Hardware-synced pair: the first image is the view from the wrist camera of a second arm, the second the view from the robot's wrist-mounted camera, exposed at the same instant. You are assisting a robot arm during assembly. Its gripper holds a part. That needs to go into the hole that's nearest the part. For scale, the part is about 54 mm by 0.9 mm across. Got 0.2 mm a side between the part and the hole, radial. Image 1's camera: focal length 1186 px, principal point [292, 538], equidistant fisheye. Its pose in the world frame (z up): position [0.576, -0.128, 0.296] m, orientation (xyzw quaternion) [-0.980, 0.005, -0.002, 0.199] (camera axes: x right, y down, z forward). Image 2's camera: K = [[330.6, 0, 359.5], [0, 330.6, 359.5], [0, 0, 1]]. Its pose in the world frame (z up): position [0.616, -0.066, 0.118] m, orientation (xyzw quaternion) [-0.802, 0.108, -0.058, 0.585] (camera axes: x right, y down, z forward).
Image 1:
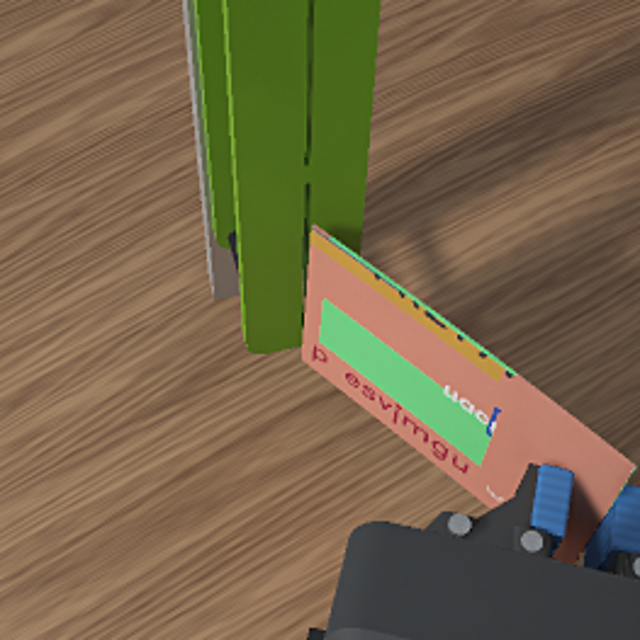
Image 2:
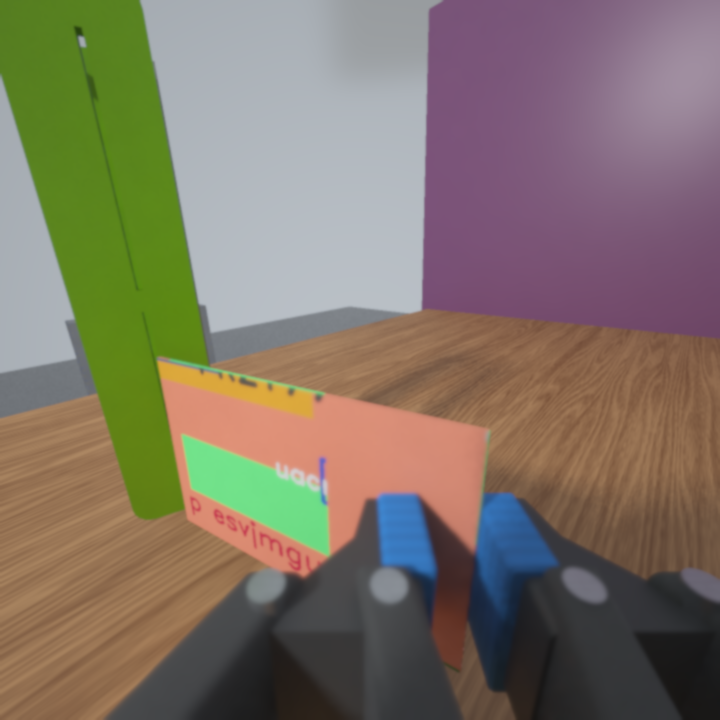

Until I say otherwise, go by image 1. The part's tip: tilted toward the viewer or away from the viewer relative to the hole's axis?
toward
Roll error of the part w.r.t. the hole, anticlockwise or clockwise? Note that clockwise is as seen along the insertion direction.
clockwise
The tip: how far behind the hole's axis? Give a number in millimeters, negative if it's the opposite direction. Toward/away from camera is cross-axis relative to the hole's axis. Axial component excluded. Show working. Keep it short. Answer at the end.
Image 1: tip at [306, 296], hole at [306, 260]
Image 2: tip at [174, 444], hole at [166, 404]
Let g be the gap along the axis, d the offset away from image 1's camera, and s the offset to the right in image 1
s ≈ -2.4 mm
In image 1 it looks 8.2 mm out along the axis: 0.82 g + 0.57 d = 8.2
In image 2 it looks 11.6 mm out along the axis: 0.37 g + 0.84 d - 0.4 s = 11.6
Solving: g = 1.7 mm, d = 11.9 mm
Final answer: +11.9
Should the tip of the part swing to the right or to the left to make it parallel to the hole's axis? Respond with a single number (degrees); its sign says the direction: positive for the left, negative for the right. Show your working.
Tip at [306, 296]
50 mm back along its center line: [473, 423]
If it were straight, that would be at [365, 481]
The difference has a component of 122.8 px to the right
At about 4.55 px/mm, that's 122.8 / 4.55 = 27.0 mm
Its back end leans asin(27.0 / 50) = 33° that way, so its tip points to the left
Final answer: -33
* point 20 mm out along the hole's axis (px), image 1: [329, 331]
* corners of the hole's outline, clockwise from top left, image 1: [304, 187], [310, 185], [307, 322], [302, 323]
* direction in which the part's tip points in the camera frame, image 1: [-0.74, -0.62, 0.25]
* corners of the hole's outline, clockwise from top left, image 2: [142, 315], [148, 315], [186, 479], [182, 481]
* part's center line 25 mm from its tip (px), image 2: [233, 468]
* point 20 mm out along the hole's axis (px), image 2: [163, 436]
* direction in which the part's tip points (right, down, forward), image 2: [-0.88, -0.14, 0.46]
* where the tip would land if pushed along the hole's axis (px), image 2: [174, 441]
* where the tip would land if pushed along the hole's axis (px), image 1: [304, 290]
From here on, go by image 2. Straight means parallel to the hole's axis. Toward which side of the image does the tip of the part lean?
Left
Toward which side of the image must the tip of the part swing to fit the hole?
Right
